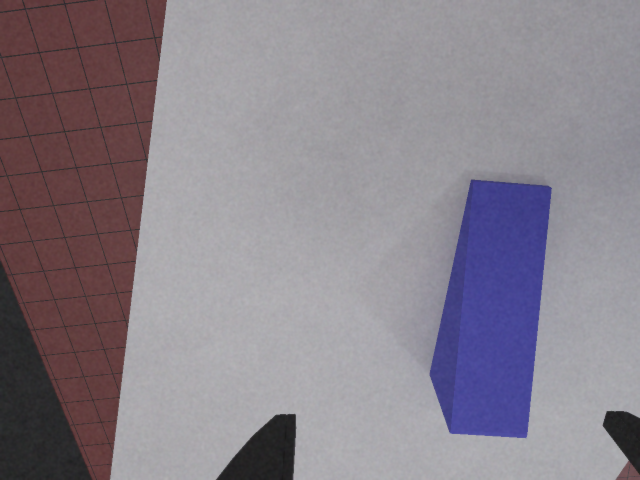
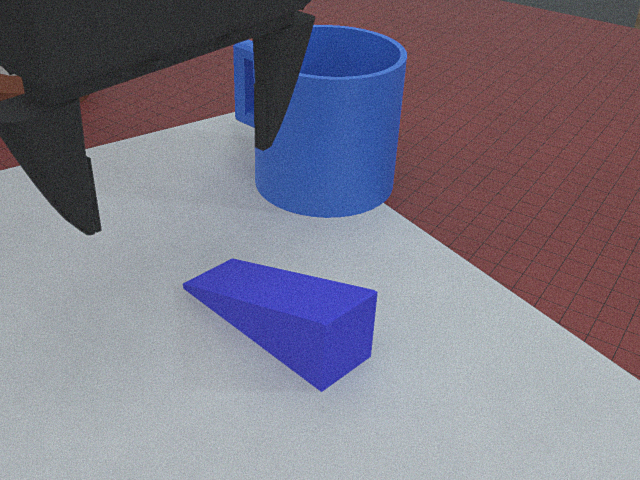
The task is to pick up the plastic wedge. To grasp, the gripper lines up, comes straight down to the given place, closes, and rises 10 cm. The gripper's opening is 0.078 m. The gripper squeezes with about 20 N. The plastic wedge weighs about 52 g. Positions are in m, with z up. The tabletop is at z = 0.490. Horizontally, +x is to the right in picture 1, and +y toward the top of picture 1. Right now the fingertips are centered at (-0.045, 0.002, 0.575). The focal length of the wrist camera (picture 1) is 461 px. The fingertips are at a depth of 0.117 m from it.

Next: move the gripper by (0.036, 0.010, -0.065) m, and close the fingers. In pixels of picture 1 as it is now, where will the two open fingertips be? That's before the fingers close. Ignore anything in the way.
(397, 271) and (605, 269)

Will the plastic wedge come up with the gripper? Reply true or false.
false

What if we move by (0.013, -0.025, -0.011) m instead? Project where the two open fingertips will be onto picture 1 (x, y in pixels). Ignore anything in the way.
(343, 458) and (605, 456)

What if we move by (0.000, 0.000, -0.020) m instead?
(299, 369) and (564, 367)

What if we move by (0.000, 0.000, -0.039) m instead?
(301, 333) and (536, 331)

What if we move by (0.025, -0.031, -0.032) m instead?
(374, 420) and (600, 418)
